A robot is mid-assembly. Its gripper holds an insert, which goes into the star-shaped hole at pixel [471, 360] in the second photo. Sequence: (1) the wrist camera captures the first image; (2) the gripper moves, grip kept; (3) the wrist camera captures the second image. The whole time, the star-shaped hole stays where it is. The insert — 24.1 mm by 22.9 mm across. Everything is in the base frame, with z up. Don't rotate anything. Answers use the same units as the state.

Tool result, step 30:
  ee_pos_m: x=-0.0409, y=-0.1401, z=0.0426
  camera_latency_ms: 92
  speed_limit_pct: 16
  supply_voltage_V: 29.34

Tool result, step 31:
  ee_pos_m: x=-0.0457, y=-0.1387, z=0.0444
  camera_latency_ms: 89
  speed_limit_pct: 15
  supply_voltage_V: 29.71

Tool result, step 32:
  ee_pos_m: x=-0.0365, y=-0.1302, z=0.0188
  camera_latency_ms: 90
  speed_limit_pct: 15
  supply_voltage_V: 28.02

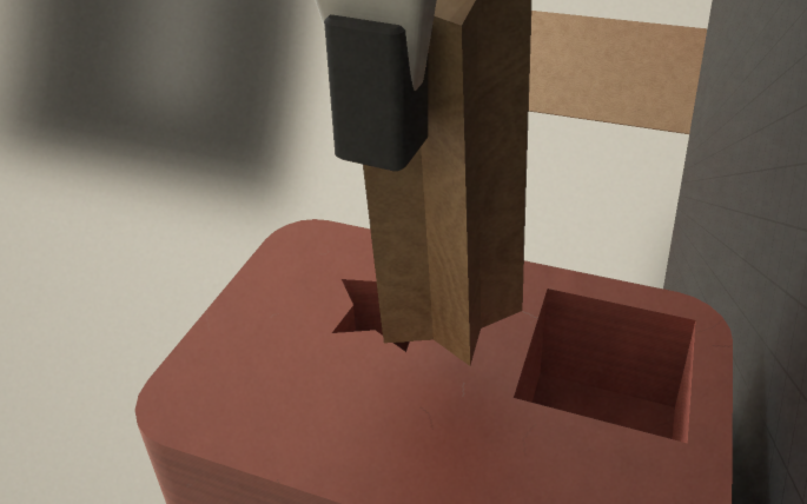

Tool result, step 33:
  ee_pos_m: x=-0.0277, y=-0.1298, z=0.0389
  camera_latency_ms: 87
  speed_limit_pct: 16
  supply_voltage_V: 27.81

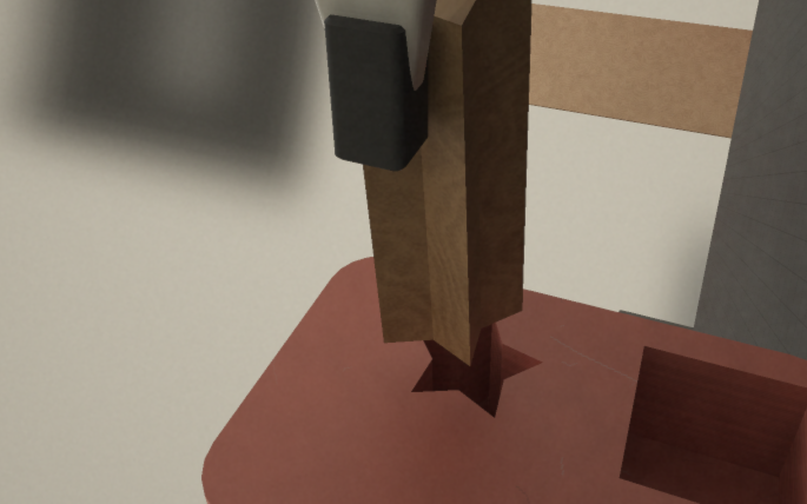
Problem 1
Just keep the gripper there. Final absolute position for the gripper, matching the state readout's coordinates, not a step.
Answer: x=-0.0277, y=-0.1298, z=0.0389
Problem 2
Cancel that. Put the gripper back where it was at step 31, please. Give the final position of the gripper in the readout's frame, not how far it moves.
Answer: x=-0.0457, y=-0.1387, z=0.0444
